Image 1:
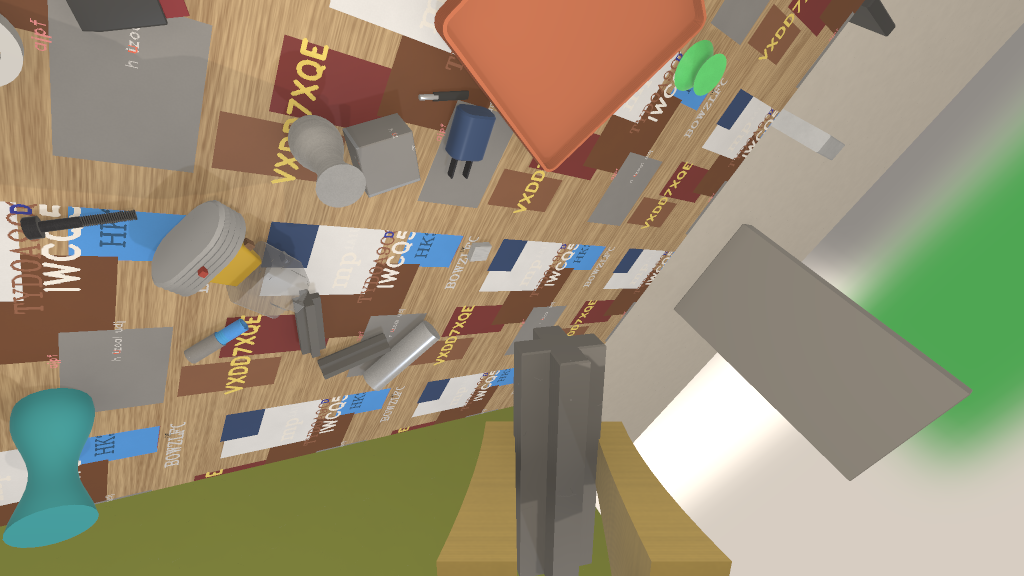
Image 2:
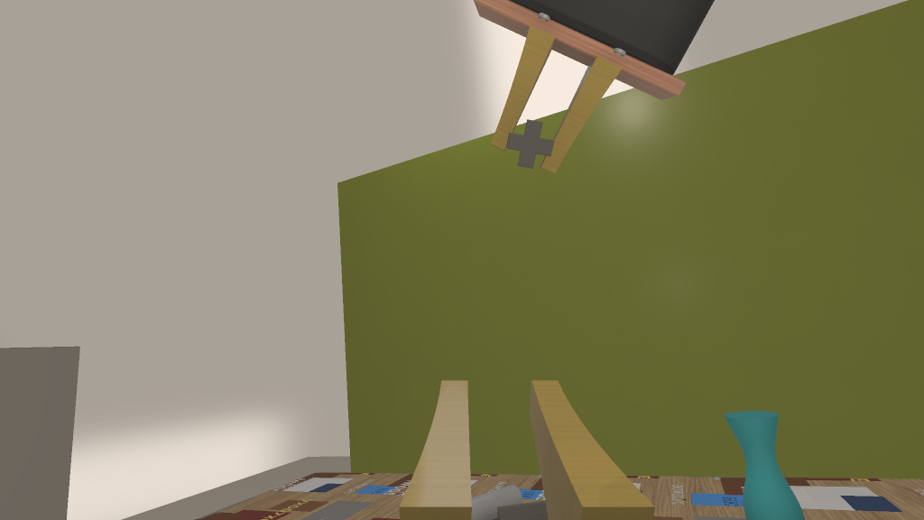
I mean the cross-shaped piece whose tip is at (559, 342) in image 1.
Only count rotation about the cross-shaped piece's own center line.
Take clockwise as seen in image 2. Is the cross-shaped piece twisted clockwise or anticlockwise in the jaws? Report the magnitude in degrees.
Anticlockwise, 14°

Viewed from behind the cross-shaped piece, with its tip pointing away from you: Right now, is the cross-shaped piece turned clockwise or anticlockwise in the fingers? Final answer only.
Clockwise

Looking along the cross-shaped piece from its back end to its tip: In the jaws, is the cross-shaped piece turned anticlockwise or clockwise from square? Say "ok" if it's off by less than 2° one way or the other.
Clockwise

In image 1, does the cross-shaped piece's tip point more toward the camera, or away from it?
Toward

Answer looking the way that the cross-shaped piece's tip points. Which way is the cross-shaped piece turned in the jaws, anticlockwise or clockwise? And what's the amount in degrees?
Clockwise, 14°
